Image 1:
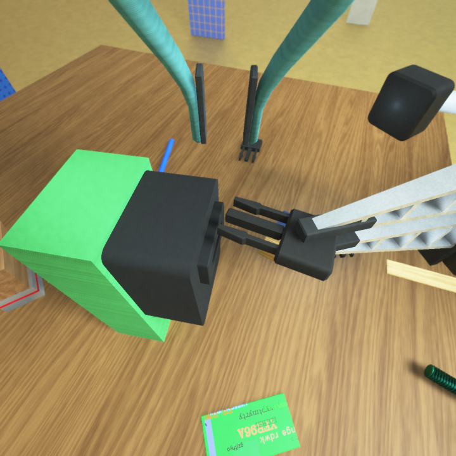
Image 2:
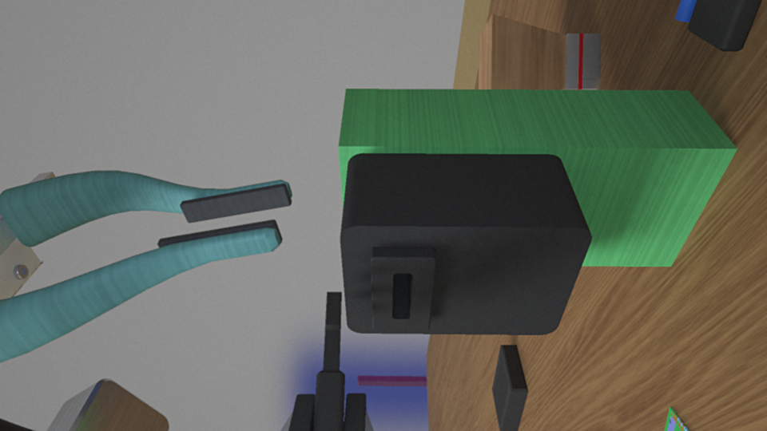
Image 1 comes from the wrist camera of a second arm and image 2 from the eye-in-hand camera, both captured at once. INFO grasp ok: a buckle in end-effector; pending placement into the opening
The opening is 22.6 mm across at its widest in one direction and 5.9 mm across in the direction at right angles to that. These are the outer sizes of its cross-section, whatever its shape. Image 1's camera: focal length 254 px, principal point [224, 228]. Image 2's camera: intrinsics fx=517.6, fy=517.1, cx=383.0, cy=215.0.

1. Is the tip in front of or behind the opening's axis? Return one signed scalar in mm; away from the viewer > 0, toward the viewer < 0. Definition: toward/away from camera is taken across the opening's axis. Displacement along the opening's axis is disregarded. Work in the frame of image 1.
-16.2
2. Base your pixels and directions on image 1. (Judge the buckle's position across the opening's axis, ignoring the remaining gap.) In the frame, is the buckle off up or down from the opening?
up
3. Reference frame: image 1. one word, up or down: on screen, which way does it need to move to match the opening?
down
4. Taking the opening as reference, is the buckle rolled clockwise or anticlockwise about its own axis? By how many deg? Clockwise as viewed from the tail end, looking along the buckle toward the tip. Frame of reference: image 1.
4° clockwise
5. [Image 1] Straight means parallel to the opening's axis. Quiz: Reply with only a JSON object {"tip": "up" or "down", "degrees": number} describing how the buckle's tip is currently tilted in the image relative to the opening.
{"tip": "up", "degrees": 11}
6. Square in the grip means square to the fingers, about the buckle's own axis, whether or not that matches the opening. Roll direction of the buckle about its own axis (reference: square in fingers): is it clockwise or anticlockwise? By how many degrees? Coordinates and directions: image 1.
4° clockwise
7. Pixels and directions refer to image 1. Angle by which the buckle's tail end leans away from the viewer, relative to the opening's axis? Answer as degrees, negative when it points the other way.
-6
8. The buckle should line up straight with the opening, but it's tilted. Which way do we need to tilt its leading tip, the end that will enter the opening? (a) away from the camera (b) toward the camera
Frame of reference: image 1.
b
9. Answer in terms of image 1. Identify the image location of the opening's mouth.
[217, 242]
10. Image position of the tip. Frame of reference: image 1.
[226, 214]
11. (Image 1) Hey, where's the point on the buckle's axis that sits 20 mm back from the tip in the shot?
[274, 230]
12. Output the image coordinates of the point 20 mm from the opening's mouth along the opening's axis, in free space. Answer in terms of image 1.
[259, 249]
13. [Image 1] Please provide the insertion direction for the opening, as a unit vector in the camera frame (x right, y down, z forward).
[-0.98, -0.14, 0.11]
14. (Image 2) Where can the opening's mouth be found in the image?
[402, 297]
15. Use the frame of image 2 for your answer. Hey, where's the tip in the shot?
[334, 305]
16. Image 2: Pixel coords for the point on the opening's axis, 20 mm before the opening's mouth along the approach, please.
[403, 354]
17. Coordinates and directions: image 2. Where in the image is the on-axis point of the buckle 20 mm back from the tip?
[331, 371]
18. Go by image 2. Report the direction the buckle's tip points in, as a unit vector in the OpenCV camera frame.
[-0.02, -0.82, 0.57]
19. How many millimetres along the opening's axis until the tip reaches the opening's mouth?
4.2 mm
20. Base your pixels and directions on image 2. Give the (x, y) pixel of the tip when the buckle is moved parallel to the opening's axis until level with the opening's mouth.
[335, 294]
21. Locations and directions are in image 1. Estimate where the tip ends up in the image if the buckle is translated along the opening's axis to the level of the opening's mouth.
[216, 212]
